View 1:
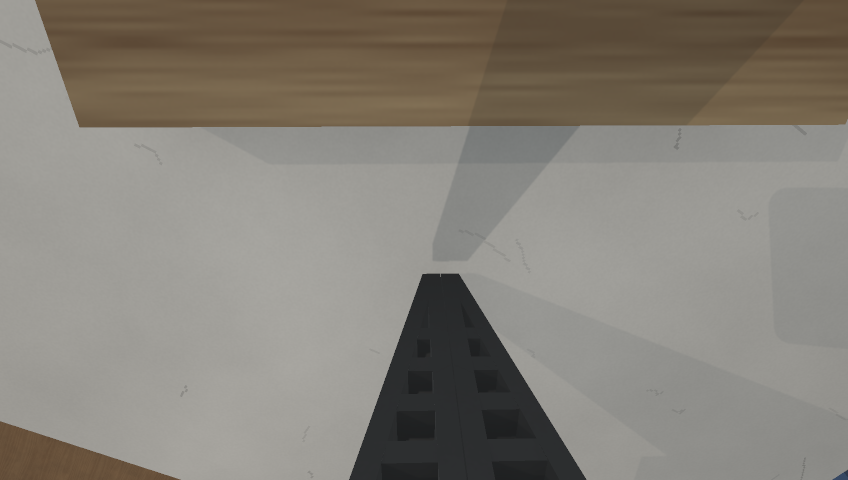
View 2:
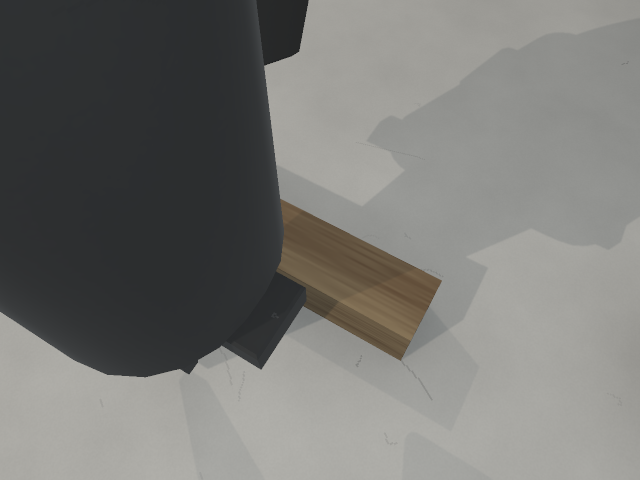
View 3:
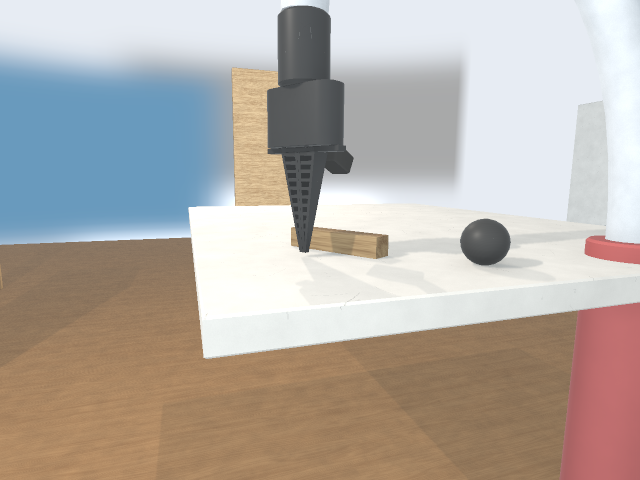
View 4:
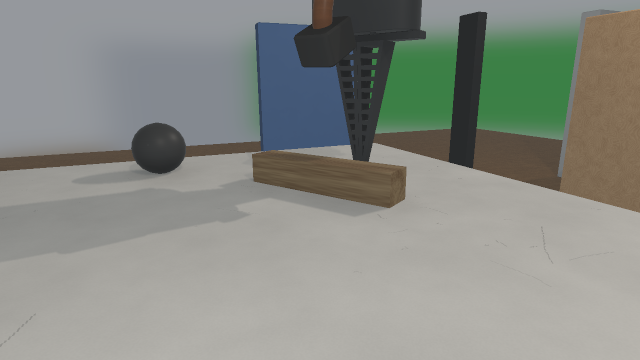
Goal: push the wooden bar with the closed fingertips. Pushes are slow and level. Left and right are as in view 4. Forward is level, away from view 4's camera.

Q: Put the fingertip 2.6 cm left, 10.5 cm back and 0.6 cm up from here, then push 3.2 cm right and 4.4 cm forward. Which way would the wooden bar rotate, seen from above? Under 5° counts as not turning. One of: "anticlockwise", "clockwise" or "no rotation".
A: anticlockwise
